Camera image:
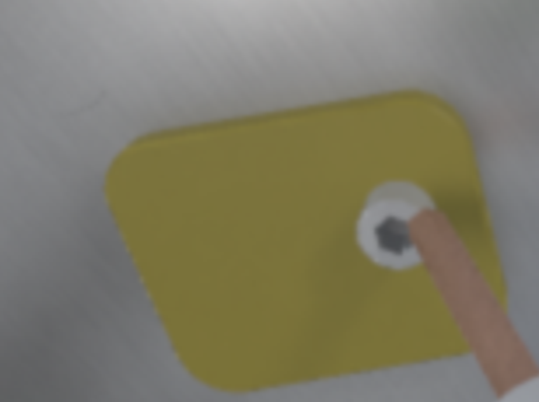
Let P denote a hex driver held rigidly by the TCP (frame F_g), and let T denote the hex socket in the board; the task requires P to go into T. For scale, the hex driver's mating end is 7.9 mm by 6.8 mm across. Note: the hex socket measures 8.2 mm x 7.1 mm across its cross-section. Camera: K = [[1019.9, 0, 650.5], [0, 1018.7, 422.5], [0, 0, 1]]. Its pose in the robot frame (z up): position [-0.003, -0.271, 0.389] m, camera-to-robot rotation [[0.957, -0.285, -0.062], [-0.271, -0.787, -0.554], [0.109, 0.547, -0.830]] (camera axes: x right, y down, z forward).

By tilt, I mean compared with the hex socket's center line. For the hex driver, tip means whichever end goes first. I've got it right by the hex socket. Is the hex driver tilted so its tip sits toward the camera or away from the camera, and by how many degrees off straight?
Tip toward the camera, 3°
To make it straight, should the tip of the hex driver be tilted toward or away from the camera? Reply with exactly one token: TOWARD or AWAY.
AWAY
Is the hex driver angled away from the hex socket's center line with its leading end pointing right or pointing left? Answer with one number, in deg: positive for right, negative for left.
-22
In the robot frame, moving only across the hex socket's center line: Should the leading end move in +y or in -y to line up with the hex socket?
-y
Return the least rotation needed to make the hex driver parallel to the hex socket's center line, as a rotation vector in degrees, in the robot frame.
[-15, -16, 0]
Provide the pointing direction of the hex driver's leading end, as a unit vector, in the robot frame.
[-0.28, 0.25, -0.93]
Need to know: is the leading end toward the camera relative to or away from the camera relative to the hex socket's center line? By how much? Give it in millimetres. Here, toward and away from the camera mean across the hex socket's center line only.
Toward, 5.2 mm
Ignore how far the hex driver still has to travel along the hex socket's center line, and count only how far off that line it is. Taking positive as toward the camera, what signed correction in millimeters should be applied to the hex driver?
-5.2 mm
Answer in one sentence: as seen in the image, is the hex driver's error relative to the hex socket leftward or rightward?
Its error is rightward.
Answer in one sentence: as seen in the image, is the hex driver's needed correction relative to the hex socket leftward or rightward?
Its needed correction is leftward.
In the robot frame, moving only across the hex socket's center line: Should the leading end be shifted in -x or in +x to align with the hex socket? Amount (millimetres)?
-x, 7.1 mm
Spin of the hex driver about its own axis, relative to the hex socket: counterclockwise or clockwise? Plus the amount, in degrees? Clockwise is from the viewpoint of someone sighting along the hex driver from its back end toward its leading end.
Clockwise, 7 degrees
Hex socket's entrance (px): (395, 235)
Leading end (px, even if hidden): (426, 224)
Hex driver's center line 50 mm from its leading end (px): (520, 385)
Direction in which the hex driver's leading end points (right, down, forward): [-0.43, -0.63, 0.65]
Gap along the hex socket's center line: 3.2 mm
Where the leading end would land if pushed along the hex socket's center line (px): (427, 218)
